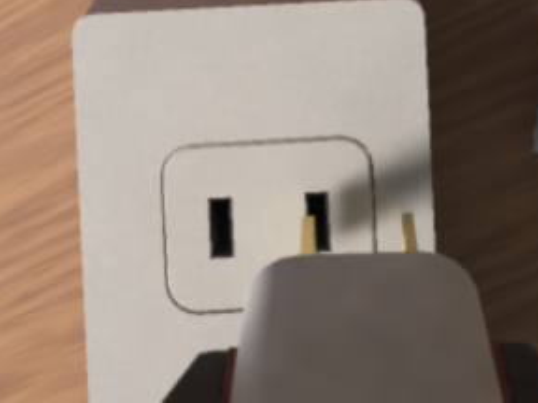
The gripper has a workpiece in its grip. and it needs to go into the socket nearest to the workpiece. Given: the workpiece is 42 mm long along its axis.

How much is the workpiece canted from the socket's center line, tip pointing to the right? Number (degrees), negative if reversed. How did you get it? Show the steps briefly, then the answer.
Tip at (358,237)
20 mm back along its center line: (363,353)
If it were straight, that would be at (370,351)
The difference has a component of 7.6 px to the left
At about 9.35 px/mm, that's 7.6 / 9.35 = 0.8 mm
Its rear end leans asin(0.8 / 20) = 2° that way, so its tip points to the right
Answer: 2
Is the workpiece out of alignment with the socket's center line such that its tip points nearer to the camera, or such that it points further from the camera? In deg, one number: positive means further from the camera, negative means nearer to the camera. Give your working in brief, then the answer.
Tip at (358,237)
20 mm back along its center line: (363,353)
If it were straight, that would be at (370,351)
The difference has a component of 2.6 px further from the camera
At about 9.35 px/mm, that's 2.6 / 9.35 = 0.3 mm
Its rear end leans asin(0.3 / 20) = 1° that way, so its tip points nearer to the camera
Answer: -1
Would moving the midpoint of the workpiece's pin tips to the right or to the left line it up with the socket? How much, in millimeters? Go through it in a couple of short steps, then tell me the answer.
Tip at (358,237), socket at (269,225)
Gap along the axis ≈ 2.6 mm
Pushed straight in, it lands at (357,225)
Its miss has a component of 87.4 px to the right
Scale that way ≈ 7.61 px/mm
Offset = 87.4 / 7.61 = 11.5 mm
Answer: 11.5 mm left
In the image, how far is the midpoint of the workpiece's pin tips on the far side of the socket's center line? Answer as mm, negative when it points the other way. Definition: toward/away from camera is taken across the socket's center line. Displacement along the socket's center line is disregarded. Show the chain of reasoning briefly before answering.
Tip at (358,237), socket at (269,225)
Gap along the axis ≈ 2.6 mm
Pushed straight in, it lands at (357,225)
Its miss has a component of 4.0 px further from the camera
Scale that way ≈ 7.6 px/mm
Offset = 4.0 / 7.6 = 0.5 mm
Answer: 0.5
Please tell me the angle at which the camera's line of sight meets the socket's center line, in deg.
31
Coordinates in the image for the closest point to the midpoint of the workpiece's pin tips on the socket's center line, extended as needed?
(269,236)
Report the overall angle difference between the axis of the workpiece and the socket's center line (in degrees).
2
